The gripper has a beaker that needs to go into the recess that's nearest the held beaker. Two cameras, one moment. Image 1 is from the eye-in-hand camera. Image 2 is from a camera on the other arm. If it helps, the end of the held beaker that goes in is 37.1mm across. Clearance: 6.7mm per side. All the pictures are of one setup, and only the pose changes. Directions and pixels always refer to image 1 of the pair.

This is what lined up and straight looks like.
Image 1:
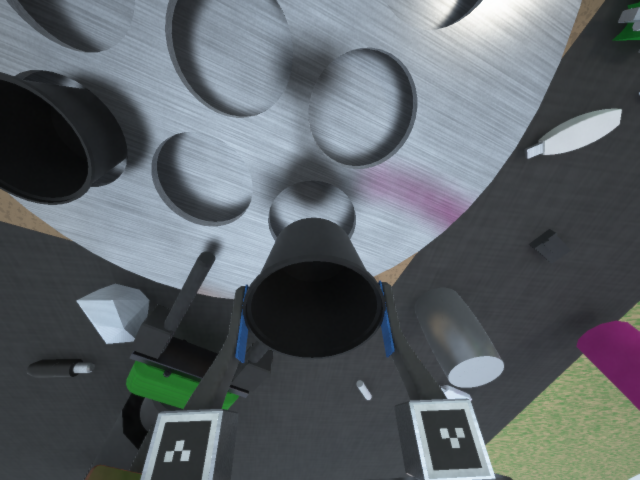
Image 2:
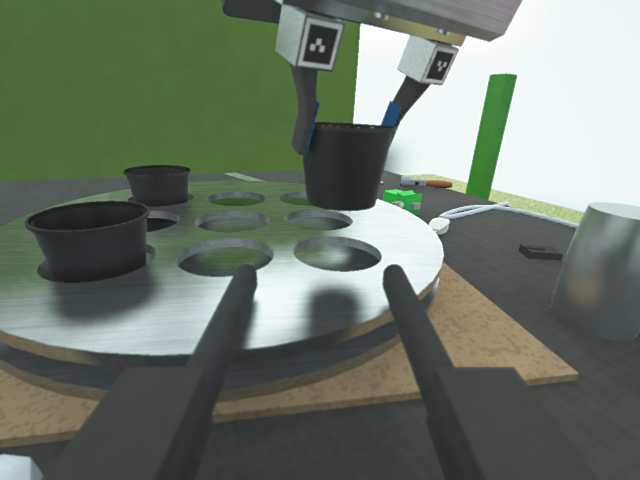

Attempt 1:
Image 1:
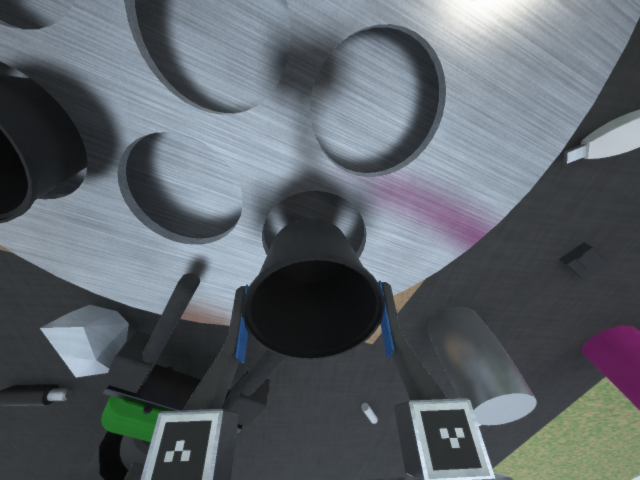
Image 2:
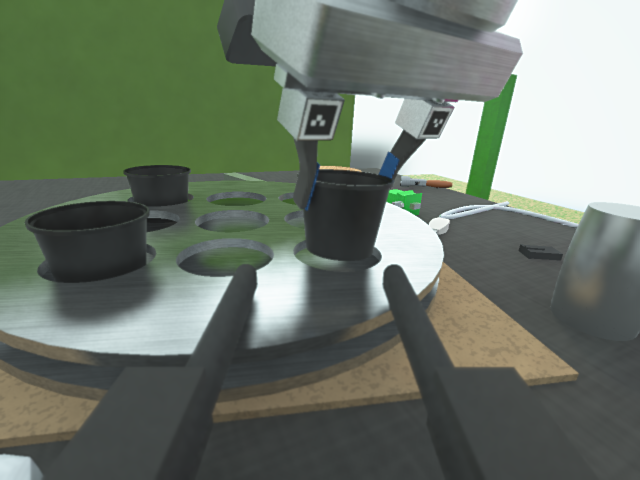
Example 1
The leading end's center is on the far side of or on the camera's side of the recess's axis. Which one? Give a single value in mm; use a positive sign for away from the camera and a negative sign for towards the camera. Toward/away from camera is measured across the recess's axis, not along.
4.2
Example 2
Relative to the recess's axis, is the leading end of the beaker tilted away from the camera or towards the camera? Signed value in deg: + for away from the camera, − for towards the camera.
1
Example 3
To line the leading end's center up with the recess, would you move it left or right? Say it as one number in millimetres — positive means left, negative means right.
-2.1
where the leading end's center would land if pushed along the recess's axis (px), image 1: [310, 247]

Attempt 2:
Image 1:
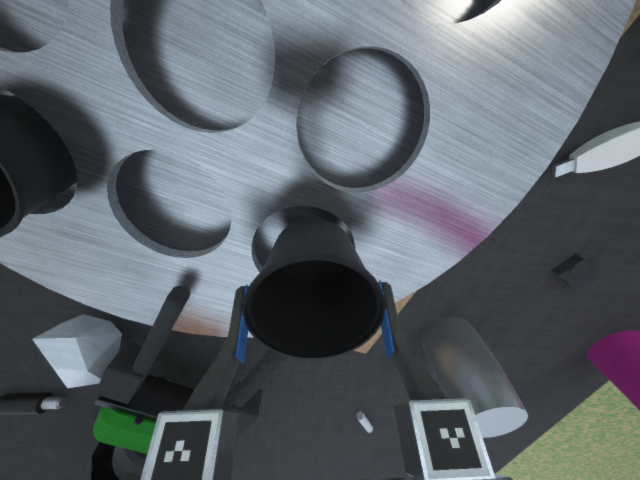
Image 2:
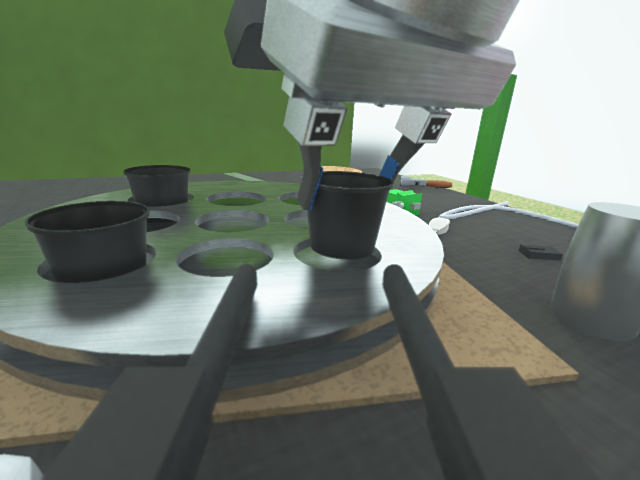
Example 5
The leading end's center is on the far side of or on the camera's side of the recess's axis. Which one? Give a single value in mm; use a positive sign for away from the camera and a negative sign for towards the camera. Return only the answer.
-1.8
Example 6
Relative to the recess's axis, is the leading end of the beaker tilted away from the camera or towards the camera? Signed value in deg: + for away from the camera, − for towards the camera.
0
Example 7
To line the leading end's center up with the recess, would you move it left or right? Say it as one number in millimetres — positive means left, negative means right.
4.5
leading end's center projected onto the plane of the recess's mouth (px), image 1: [313, 250]

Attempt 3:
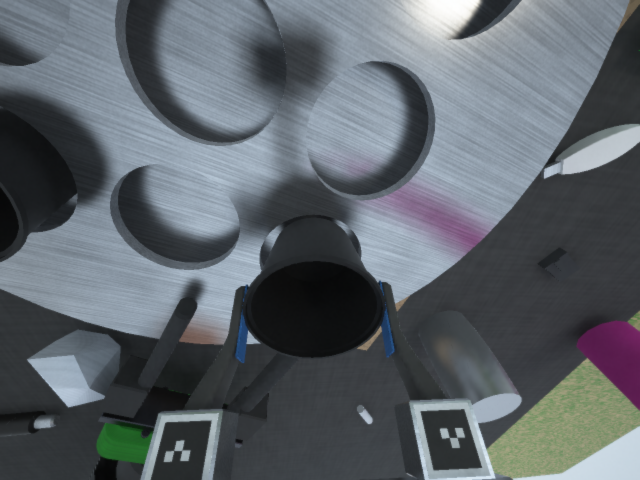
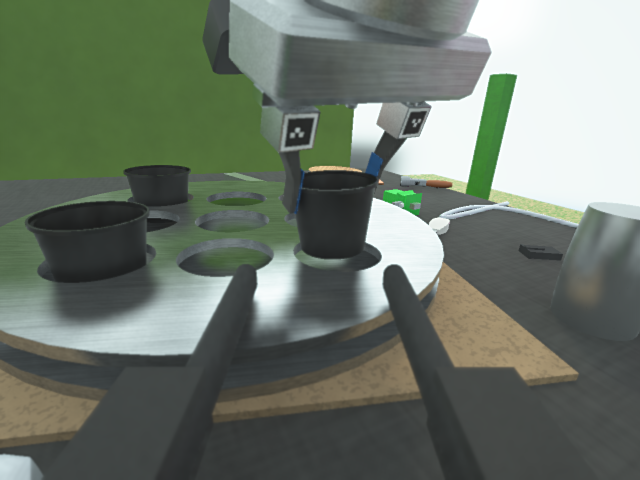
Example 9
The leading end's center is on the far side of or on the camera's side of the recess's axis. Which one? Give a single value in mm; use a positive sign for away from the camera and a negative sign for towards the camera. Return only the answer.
-5.9
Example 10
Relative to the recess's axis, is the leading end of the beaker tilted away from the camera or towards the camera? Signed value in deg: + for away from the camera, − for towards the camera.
1
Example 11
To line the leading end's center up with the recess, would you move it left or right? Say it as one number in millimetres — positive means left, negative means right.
1.4
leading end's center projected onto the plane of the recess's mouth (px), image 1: [312, 250]

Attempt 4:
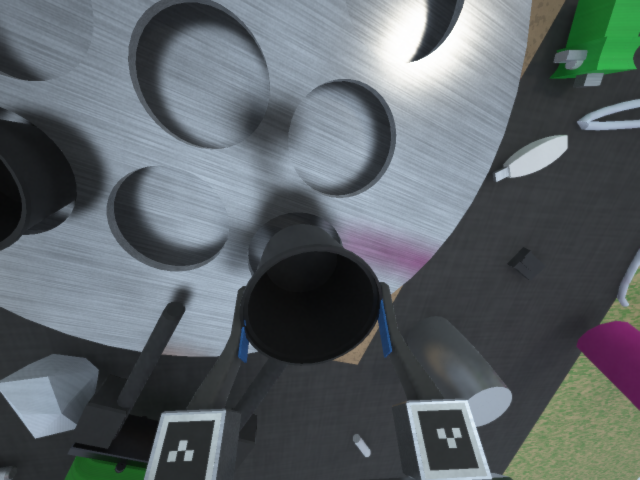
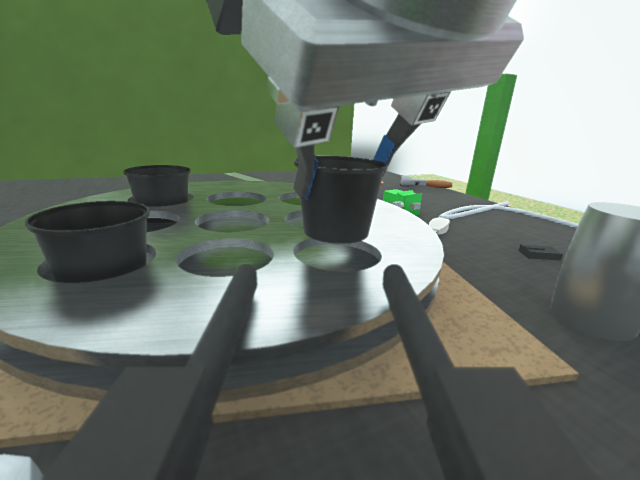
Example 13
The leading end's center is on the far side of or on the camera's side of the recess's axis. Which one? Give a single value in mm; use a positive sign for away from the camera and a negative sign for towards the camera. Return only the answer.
-4.0
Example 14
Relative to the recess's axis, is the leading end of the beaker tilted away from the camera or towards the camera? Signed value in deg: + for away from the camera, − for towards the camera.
0
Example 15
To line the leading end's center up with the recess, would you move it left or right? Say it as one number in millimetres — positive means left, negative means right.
2.0
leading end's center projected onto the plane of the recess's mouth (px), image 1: [299, 251]
